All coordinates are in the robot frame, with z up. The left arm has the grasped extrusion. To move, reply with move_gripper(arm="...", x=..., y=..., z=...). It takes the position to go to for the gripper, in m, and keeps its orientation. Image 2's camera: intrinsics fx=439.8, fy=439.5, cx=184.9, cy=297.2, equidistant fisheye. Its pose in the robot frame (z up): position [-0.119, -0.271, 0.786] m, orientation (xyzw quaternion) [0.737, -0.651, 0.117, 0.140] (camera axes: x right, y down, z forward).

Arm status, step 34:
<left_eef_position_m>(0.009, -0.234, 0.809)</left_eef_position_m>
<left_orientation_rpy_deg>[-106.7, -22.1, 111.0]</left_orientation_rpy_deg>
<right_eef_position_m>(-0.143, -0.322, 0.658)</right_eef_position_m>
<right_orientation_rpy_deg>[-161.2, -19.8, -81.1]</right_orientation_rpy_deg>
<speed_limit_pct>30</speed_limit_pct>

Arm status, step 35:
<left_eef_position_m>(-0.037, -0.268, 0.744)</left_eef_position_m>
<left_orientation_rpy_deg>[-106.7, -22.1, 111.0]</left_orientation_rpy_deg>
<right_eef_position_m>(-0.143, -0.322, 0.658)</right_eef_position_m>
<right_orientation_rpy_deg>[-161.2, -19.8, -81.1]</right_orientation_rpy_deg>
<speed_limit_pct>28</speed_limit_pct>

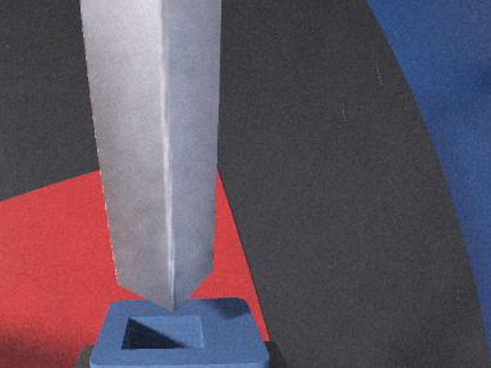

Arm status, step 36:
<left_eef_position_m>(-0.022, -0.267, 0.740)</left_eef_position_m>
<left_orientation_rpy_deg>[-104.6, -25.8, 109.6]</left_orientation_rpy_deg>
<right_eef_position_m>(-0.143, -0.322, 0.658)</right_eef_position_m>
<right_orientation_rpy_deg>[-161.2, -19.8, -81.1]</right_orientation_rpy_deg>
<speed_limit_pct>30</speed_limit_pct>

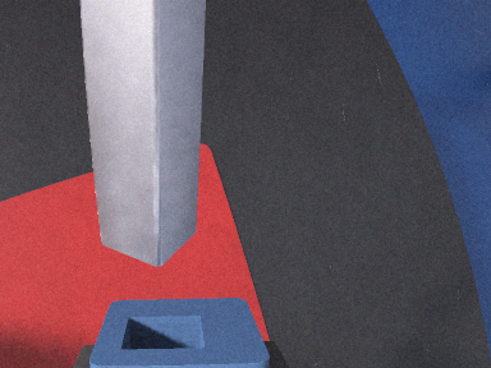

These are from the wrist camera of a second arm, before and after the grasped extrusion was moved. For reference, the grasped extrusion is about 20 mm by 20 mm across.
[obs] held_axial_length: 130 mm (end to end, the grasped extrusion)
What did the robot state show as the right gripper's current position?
(-0.143, -0.322, 0.658)
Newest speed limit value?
30%
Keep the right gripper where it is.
move_gripper(arm="right", x=-0.143, y=-0.322, z=0.658)
